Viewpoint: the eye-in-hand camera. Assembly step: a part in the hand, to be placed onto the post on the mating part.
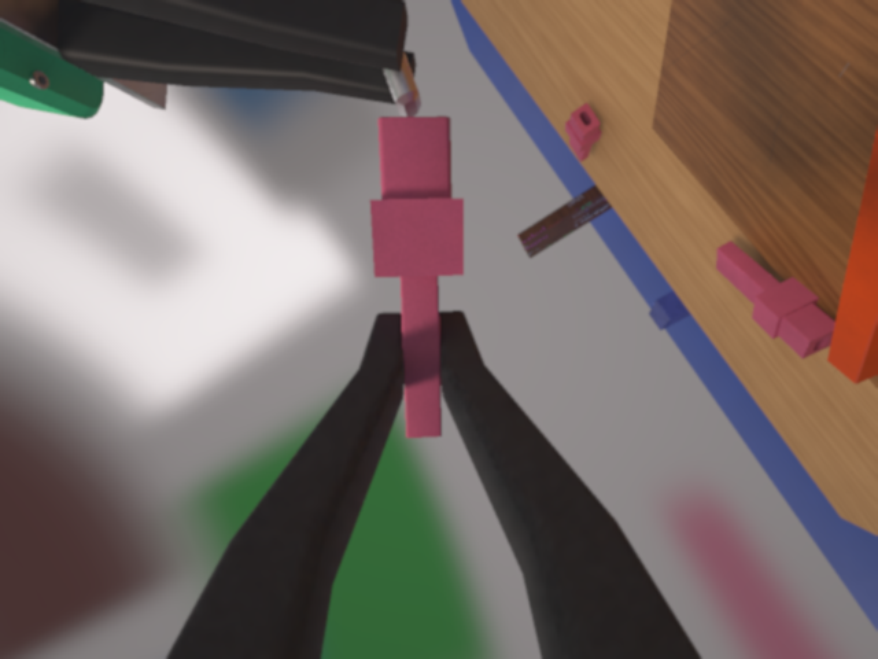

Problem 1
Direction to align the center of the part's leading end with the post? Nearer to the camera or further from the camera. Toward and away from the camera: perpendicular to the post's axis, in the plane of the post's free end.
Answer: nearer

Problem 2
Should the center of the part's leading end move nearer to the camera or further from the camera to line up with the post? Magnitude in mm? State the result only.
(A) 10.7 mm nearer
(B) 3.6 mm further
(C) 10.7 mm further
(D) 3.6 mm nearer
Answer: D

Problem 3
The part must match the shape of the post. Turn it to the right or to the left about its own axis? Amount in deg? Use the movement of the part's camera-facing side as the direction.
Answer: 4° left

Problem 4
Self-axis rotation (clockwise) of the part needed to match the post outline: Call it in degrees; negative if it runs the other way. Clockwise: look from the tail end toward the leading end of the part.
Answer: -4

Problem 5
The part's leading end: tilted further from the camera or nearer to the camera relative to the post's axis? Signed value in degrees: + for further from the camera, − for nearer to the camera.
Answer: -1

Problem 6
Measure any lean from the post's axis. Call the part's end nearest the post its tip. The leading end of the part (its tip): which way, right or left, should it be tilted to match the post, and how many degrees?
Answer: Left, 20°

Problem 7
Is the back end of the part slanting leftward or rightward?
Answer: It slants leftward.

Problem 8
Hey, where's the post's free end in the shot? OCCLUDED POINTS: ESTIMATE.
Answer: [411, 109]

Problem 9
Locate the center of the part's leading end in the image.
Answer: [414, 130]

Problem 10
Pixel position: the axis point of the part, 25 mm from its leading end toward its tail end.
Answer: [417, 227]

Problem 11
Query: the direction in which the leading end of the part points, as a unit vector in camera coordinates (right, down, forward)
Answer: [-0.02, -0.98, -0.18]

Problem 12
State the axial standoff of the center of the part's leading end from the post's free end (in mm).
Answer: 4.0

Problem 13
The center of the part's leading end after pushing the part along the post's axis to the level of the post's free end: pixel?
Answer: [409, 116]

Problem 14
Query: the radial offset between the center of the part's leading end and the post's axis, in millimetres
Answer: 3.7
